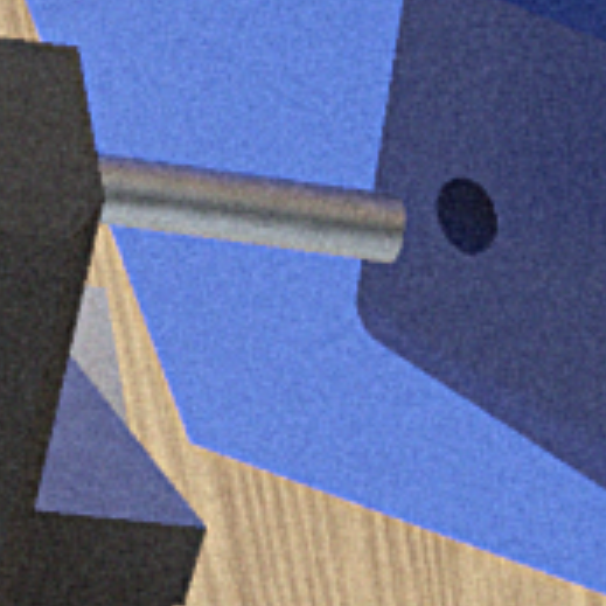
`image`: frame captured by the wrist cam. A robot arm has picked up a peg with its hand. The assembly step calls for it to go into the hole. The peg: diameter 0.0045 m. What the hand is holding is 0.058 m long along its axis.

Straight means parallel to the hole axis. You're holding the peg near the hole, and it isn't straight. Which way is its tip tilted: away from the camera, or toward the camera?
toward
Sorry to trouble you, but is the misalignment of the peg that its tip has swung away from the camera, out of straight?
No
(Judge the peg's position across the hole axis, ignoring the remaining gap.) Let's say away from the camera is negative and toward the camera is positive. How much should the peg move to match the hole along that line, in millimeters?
-1.1 mm
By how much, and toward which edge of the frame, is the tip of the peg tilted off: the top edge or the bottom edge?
21.0° toward the bottom edge
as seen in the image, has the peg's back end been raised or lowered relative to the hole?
it's been raised.
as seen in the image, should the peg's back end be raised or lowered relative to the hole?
it should be lowered.
